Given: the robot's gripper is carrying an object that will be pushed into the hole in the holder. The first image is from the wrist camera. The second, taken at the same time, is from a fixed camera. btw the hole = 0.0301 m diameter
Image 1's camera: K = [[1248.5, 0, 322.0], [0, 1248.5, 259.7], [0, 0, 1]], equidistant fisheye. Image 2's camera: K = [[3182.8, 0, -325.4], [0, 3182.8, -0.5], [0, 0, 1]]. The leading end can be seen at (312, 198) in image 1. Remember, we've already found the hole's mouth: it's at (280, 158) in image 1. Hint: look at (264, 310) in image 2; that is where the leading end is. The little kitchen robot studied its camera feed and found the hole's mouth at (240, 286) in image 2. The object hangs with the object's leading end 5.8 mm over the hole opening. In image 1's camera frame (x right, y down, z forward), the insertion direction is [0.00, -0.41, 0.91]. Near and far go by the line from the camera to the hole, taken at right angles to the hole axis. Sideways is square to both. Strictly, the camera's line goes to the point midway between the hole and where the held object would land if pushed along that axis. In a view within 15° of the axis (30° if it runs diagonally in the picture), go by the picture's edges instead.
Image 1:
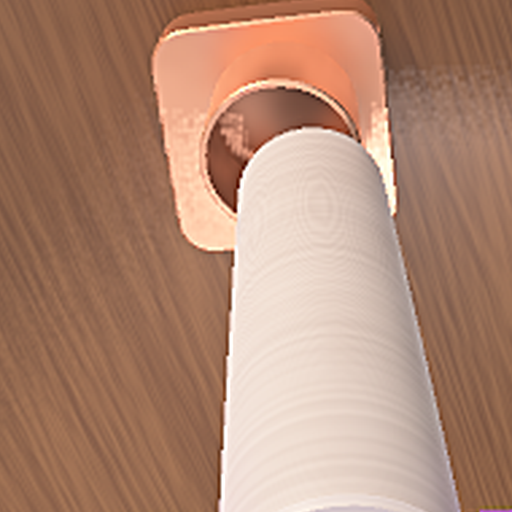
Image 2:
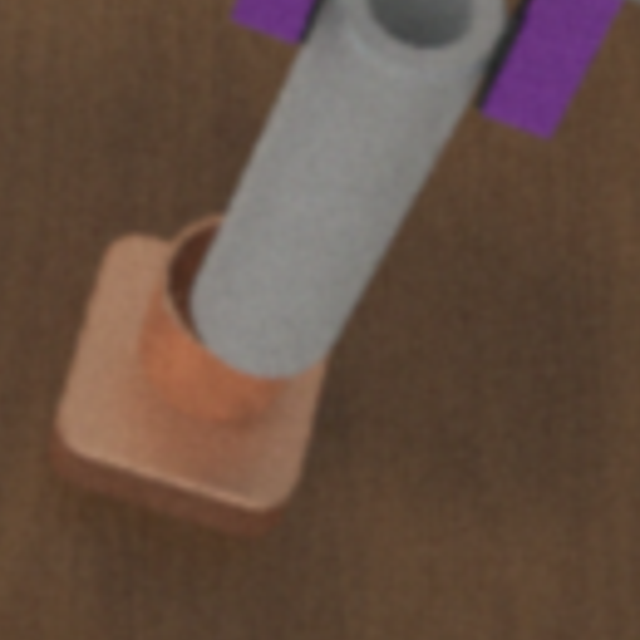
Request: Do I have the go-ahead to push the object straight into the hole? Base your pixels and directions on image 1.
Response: No. Swing the object's tail end 2 degrees left, pivoting on its leading end. Shift the object 6.7 mm left and 5.8 mm toward the camera. Then slide it straight in.
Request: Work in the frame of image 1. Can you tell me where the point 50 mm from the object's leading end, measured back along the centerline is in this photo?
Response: (322, 312)
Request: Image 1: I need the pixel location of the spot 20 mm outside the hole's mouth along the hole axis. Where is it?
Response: (277, 195)
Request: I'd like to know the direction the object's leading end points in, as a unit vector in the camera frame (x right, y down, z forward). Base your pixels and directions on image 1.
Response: [-0.04, -0.41, 0.91]
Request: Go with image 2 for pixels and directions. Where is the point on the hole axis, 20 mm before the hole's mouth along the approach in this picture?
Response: (258, 241)
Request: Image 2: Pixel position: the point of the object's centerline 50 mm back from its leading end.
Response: (322, 197)
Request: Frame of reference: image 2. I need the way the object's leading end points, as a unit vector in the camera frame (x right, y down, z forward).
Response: [-0.06, 0.51, 0.86]
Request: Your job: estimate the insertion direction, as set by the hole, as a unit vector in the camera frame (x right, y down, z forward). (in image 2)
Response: [-0.02, 0.52, 0.85]
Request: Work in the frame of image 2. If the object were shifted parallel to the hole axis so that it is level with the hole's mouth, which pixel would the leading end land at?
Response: (259, 323)
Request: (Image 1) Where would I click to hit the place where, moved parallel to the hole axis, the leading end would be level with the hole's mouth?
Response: (312, 187)
